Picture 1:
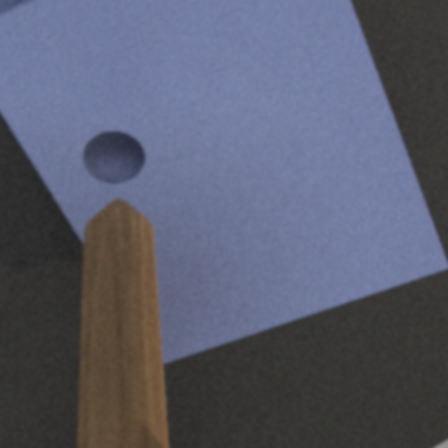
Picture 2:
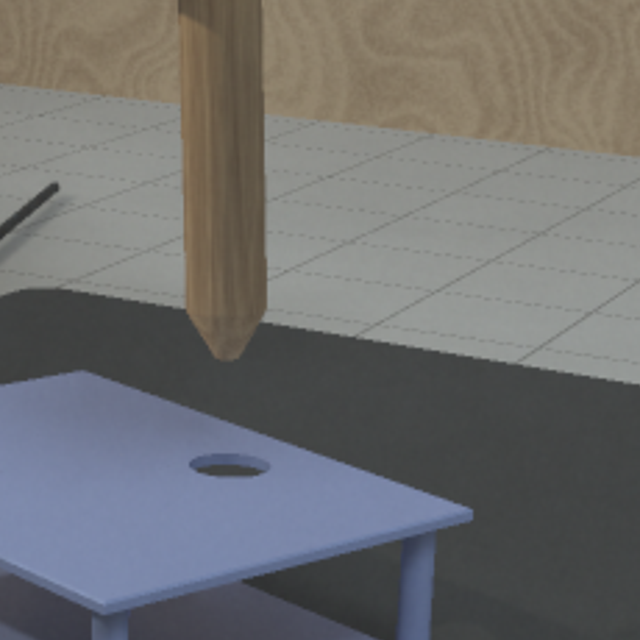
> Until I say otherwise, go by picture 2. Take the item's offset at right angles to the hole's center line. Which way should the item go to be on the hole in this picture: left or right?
right
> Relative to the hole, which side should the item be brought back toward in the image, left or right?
Right
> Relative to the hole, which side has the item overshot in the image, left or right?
Left
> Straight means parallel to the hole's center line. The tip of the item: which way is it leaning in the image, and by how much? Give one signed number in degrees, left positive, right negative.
-3°
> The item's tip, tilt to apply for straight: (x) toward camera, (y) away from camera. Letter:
y
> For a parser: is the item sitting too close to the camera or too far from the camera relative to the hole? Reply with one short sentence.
It is too close to the camera.
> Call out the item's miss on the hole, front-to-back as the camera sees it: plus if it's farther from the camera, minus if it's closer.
-1.1 mm
